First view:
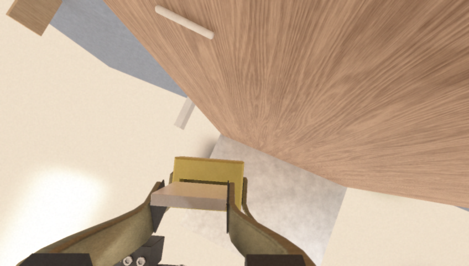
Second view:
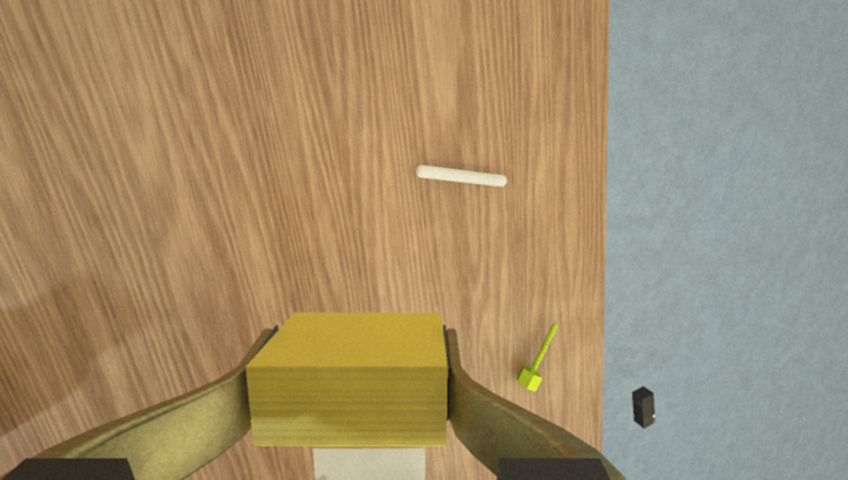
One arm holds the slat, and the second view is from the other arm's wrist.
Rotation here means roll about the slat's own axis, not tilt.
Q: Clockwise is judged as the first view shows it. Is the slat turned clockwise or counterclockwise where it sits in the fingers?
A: Clockwise
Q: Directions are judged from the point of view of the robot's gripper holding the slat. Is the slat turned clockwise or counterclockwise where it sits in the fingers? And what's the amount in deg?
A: Clockwise, 4°
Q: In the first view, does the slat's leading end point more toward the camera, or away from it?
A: Away
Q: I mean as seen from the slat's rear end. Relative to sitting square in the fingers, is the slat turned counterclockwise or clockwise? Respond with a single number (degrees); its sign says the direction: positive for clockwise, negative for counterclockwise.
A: 4
